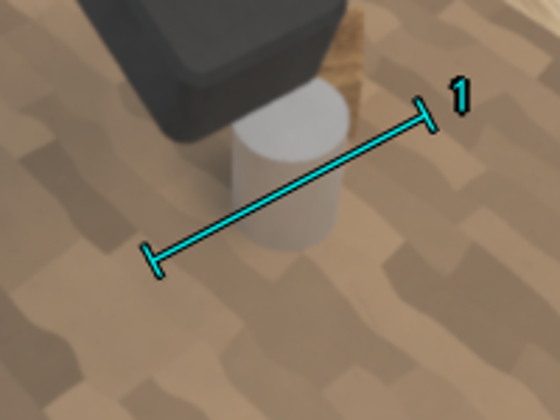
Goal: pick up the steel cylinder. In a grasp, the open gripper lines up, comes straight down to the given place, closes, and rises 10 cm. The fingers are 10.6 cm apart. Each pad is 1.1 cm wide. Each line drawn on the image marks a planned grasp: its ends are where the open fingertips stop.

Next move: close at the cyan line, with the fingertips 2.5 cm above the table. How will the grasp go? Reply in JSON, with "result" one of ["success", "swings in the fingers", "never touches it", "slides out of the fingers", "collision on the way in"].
{"result": "success"}
